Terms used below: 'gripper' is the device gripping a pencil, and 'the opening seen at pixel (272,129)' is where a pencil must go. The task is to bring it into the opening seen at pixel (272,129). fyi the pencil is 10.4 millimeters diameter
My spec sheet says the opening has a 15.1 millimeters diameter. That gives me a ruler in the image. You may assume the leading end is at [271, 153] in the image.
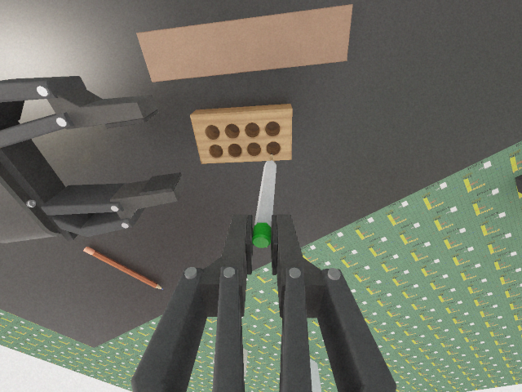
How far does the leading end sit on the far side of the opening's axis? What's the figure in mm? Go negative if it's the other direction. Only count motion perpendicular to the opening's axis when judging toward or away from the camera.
14

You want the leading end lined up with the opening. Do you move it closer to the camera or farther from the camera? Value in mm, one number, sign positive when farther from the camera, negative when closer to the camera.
-14

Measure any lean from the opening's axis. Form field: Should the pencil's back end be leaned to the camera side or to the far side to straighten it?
The back end should be leaned 3° to the camera side.

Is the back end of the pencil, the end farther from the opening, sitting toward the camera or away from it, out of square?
Away from it

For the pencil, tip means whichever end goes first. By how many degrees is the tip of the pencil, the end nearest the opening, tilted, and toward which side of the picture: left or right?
3° to the right

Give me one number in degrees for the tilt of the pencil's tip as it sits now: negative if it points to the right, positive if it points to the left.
-3°

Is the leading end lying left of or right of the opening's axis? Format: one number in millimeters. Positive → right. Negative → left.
-1

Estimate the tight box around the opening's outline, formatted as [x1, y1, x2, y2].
[265, 121, 280, 136]

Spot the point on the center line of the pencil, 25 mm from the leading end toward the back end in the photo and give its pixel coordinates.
[270, 166]

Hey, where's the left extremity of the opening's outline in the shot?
[265, 129]

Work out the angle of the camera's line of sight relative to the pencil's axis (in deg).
26

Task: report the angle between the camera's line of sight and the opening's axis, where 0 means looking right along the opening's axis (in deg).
17

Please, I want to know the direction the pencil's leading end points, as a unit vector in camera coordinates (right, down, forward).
[0.11, -0.59, 0.80]

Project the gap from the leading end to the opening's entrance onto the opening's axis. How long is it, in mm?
Hard to tell at this size: probably 22 to 46 mm. A closer look would settle it.

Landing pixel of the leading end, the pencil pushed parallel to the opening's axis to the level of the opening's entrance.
[271, 142]

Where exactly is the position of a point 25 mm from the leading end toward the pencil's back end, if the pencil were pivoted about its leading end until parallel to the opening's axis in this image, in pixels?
[271, 165]
